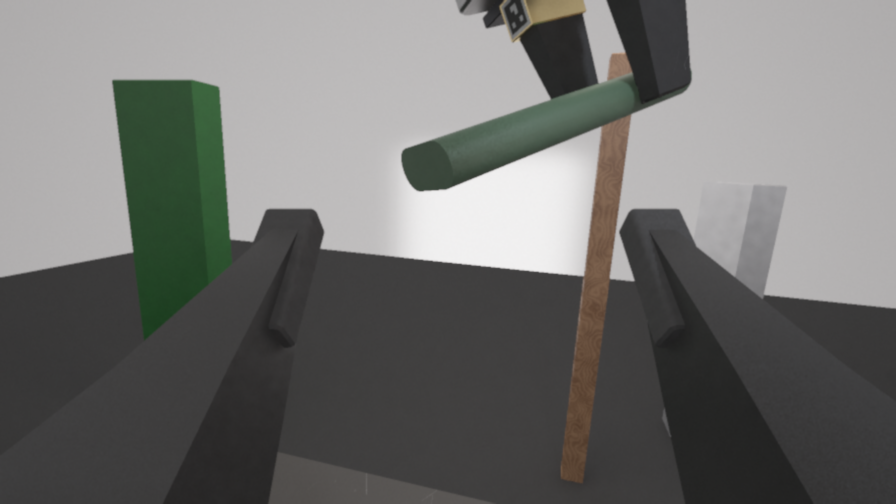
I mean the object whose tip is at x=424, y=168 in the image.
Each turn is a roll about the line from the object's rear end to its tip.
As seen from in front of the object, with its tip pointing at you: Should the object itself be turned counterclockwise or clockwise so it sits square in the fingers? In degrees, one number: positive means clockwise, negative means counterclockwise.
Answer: -8

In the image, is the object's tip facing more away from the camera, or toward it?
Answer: toward

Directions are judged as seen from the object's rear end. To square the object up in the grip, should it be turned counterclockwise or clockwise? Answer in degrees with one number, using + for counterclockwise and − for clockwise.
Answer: -8

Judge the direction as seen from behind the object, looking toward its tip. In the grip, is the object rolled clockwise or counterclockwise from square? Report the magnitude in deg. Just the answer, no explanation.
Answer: counterclockwise, 8°
